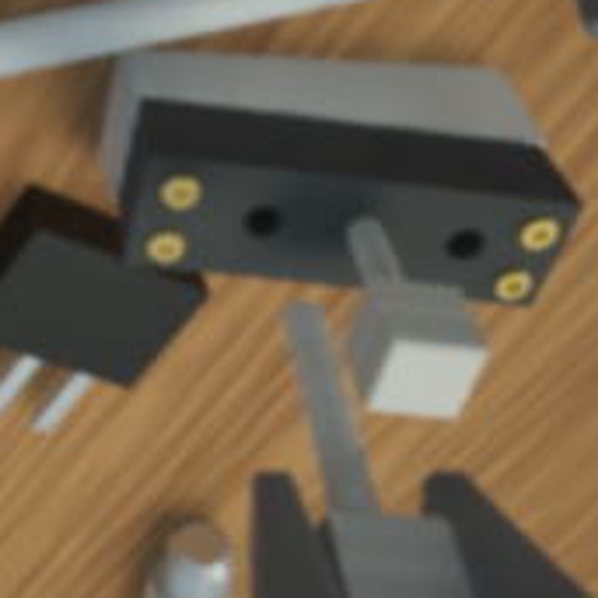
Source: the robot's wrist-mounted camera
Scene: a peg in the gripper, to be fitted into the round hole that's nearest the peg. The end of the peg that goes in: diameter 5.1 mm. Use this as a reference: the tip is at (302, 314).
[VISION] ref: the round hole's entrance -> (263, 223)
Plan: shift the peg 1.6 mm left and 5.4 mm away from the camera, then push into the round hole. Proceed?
No. Tilt the peg's rear end 5.5 degrees towards the camera, pivoting on its tip. Then make that move, and guide it straight in.
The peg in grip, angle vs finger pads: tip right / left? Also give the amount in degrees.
0.6 degrees left
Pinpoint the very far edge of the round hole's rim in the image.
(267, 237)
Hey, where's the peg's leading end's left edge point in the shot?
(281, 318)
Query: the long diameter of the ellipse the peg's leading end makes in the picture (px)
42
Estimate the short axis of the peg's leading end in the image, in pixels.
27
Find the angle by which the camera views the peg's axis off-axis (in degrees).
51.1
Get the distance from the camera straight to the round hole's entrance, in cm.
15.4 cm
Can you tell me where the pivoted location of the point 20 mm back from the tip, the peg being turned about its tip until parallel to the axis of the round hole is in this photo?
(342, 447)
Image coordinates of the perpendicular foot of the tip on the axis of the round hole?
(298, 347)
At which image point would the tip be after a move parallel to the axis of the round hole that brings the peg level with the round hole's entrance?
(265, 192)
